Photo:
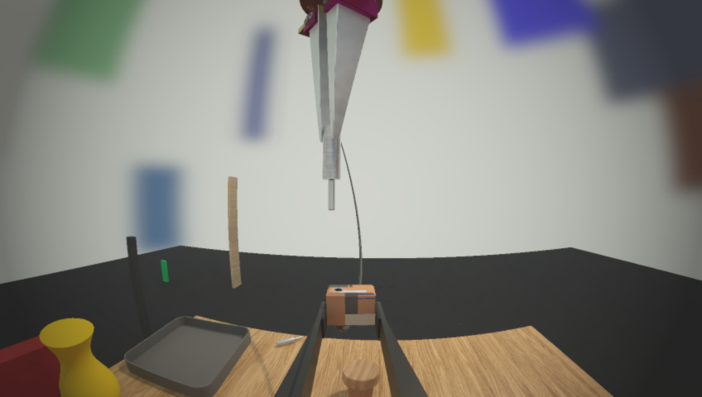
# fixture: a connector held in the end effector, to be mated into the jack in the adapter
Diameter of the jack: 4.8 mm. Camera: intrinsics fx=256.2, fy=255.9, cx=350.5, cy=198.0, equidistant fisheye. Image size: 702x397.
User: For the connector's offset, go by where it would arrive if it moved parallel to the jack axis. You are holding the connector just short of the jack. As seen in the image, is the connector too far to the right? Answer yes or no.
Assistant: No
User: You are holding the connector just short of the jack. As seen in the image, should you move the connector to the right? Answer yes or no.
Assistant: Yes
